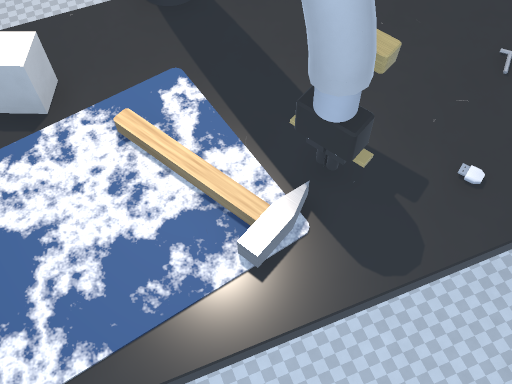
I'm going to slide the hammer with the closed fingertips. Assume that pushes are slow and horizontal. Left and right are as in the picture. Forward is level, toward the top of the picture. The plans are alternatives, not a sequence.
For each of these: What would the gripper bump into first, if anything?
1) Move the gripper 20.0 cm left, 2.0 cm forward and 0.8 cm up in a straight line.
The hammer
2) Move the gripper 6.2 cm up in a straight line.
Nothing
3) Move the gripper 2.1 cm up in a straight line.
Nothing
